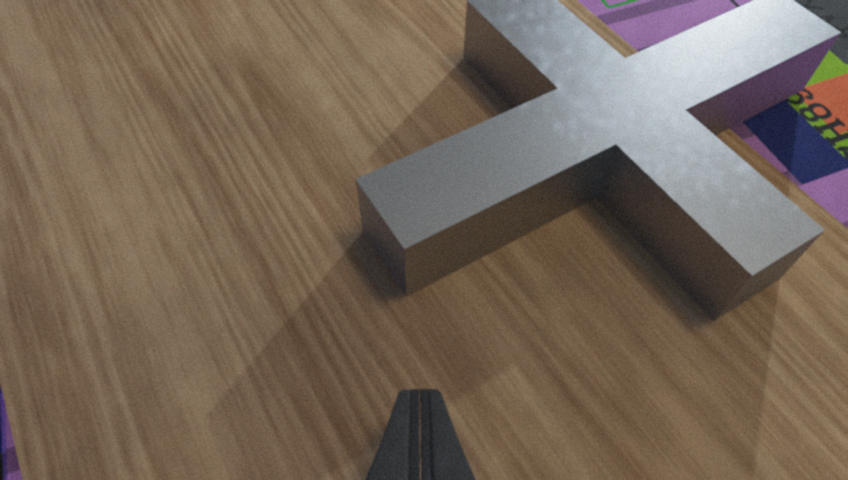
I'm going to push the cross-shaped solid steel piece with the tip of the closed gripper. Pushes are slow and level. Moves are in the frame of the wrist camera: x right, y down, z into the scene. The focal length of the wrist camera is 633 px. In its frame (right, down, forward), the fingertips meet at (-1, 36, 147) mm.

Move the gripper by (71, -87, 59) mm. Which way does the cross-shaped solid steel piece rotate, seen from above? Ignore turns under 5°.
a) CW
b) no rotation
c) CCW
b
